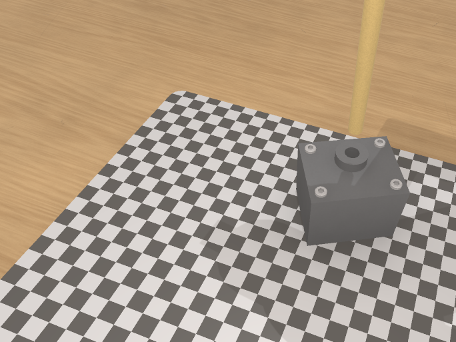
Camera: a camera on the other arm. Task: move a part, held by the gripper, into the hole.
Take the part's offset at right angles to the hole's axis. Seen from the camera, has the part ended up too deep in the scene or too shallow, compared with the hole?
Too shallow
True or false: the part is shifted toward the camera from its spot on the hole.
True
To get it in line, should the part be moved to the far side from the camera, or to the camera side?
To the far side from the camera, 9 mm.
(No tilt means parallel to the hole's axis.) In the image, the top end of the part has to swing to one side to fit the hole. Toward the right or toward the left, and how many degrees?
Toward the right, 2°
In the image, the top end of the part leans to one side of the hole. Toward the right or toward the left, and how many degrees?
Toward the left, 2°
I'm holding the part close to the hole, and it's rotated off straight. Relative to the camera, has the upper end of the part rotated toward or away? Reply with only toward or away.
toward
